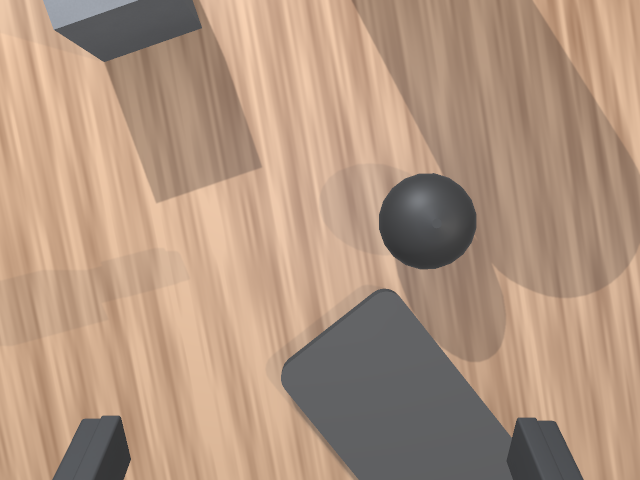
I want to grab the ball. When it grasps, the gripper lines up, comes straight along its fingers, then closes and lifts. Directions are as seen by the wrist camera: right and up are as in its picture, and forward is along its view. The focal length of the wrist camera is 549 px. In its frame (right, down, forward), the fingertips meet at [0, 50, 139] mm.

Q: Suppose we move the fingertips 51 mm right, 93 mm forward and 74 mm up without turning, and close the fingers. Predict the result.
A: It slips out of the fingers as they lift.

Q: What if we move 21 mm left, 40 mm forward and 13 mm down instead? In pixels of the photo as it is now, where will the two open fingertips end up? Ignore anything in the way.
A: [106, 432] and [404, 433]

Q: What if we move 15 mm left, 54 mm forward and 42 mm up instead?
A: [138, 261] and [415, 262]
